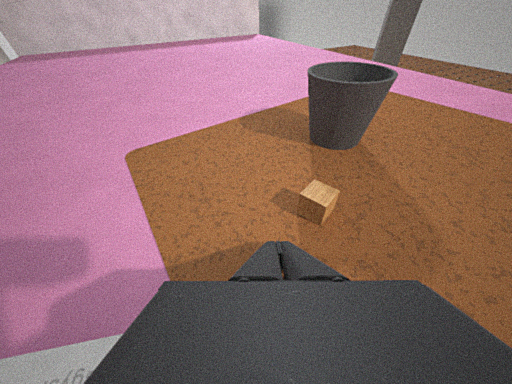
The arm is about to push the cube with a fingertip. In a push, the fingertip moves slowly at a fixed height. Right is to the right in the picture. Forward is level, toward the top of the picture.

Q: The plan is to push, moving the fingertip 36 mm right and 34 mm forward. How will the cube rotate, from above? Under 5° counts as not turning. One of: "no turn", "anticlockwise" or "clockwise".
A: anticlockwise

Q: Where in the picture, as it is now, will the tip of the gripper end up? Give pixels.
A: (321, 209)

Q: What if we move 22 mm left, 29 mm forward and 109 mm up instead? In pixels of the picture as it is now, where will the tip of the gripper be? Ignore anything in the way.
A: (226, 35)

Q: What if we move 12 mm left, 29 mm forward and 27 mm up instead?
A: (257, 189)

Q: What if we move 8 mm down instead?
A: (277, 255)
